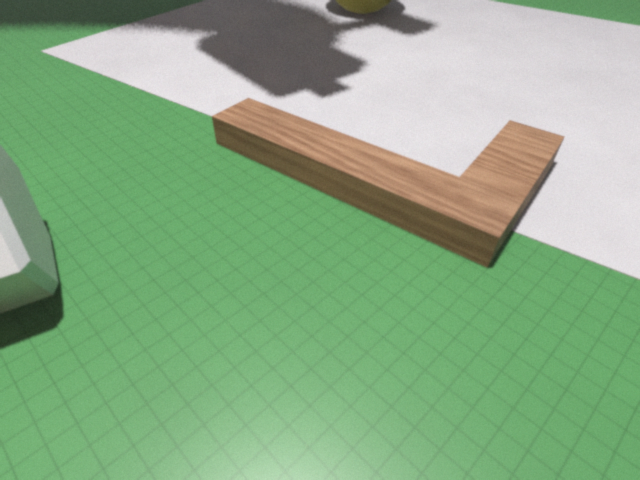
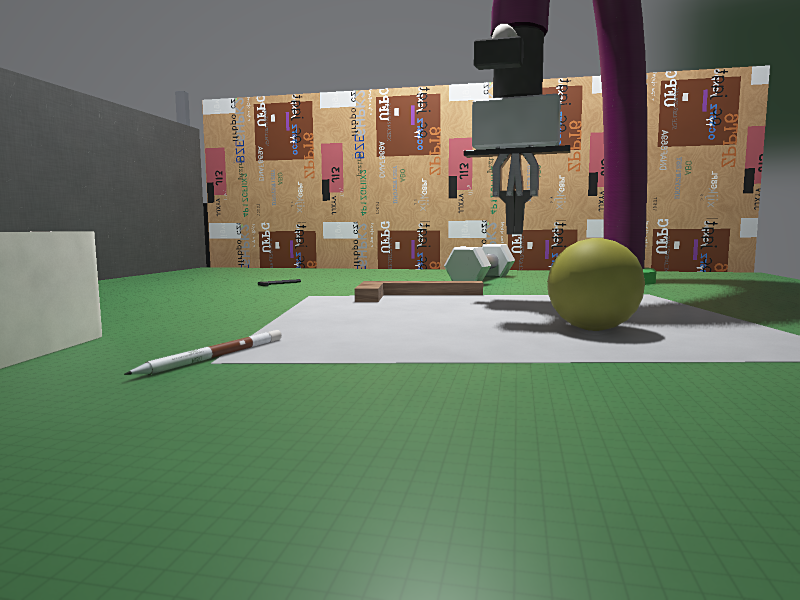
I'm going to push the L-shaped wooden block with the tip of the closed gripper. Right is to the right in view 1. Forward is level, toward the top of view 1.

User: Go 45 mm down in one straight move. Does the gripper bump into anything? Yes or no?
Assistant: No
